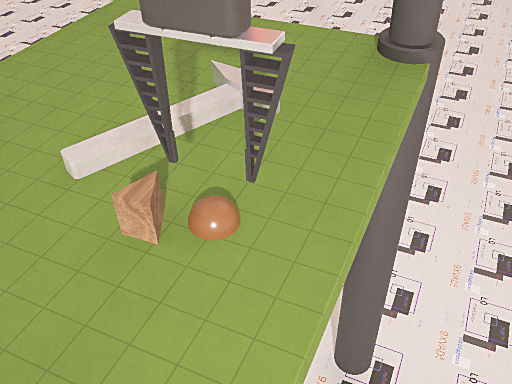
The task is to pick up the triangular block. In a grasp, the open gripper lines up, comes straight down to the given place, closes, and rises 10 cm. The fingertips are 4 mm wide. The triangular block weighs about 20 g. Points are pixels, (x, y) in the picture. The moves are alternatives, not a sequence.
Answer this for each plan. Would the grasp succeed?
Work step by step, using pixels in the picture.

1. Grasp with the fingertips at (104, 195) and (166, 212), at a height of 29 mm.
Way in: clear.
The fingers overlap it by 16 mm from their tips.
Width at the pads: 27 mm
Once gripped, the pads press on it about 25° from head-on.
Weight: about 20 g
Center of mass: (144, 209), 2 mm horizontally from the middle of where it's gripped
The pads can hold that.
Answer: Yes

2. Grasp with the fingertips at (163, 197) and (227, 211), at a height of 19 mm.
Way in: a finger hits the triangular block at (156, 175).
Answer: No
